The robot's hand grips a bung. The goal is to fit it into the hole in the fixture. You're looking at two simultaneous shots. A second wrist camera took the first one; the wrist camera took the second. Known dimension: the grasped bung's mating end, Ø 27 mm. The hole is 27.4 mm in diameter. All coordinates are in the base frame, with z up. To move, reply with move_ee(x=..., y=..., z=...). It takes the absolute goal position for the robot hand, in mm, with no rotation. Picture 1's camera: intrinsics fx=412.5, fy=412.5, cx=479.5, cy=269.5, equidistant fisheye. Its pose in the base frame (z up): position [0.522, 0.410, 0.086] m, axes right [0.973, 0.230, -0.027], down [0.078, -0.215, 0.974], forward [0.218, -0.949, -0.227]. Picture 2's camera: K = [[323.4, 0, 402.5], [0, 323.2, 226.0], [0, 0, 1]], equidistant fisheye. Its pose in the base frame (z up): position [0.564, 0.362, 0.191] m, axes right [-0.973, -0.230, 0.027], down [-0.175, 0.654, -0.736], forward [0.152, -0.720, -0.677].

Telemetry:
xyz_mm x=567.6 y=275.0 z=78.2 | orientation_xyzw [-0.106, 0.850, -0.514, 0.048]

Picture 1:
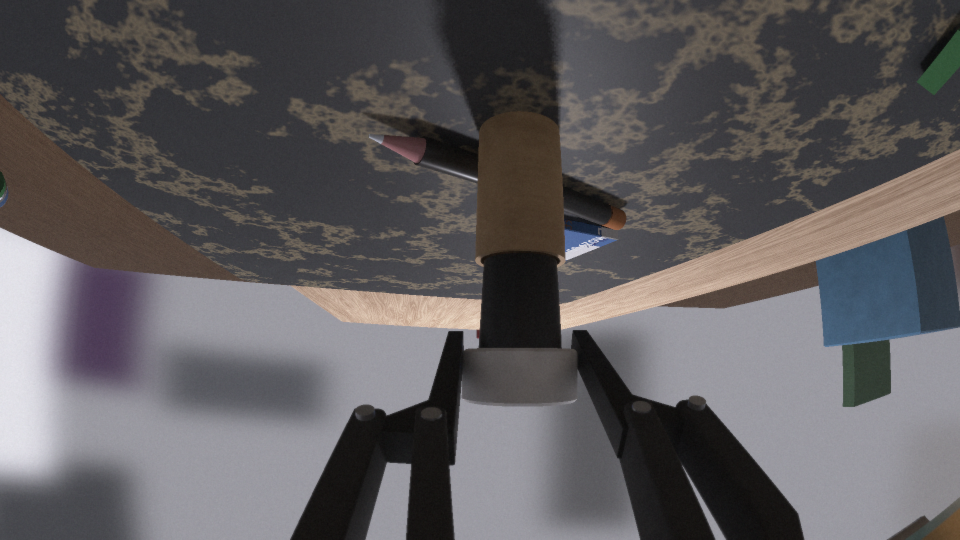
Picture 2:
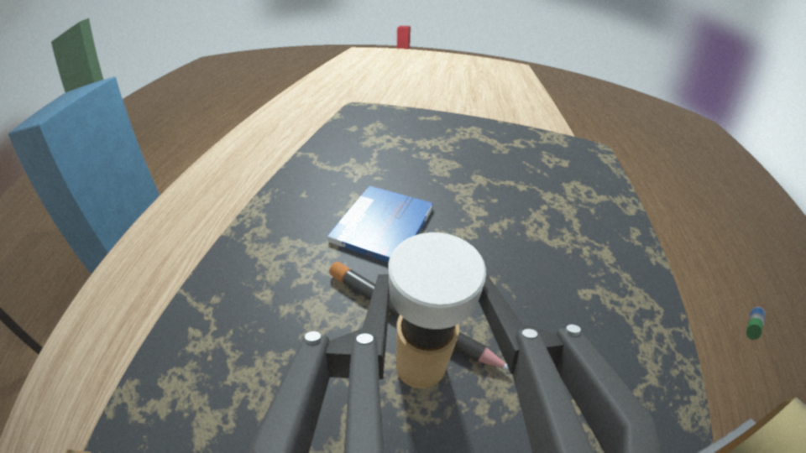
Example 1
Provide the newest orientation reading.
[-0.106, 0.850, -0.514, 0.048]
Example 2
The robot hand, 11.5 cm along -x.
move_ee(x=452.6, y=275.0, z=78.2)
